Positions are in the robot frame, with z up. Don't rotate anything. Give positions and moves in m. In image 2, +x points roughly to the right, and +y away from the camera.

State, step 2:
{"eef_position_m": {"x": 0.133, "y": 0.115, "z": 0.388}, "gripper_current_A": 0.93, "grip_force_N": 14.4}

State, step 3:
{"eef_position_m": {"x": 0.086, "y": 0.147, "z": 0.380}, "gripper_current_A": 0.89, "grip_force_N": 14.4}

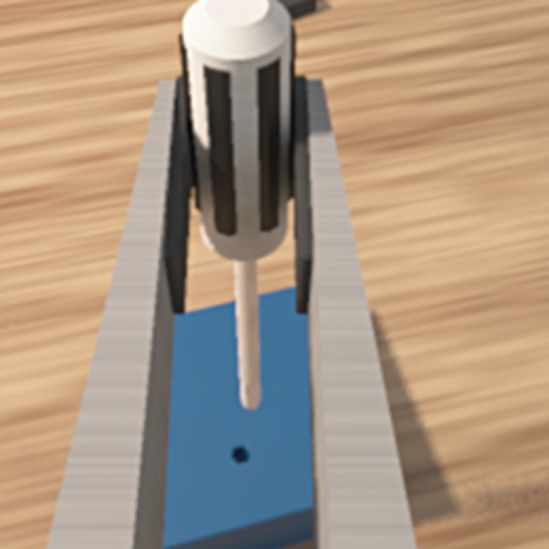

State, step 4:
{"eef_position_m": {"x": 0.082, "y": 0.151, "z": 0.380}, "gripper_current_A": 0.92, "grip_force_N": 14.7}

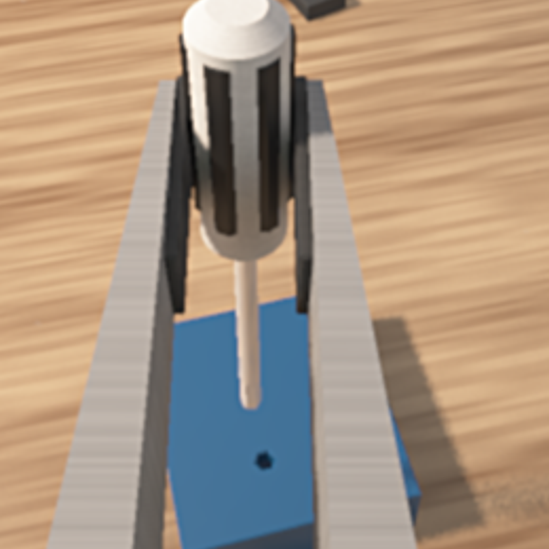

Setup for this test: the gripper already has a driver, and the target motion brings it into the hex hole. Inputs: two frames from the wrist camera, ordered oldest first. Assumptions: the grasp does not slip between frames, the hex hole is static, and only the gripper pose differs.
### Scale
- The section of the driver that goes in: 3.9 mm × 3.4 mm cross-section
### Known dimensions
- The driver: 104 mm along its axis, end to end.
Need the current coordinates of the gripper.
{"x": 0.082, "y": 0.151, "z": 0.380}

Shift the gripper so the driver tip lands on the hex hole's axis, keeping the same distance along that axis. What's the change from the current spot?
{"x": 0.002, "y": 0.004, "z": 0.000}

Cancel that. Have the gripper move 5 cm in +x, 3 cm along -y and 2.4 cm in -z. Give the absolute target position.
{"x": 0.132, "y": 0.121, "z": 0.356}
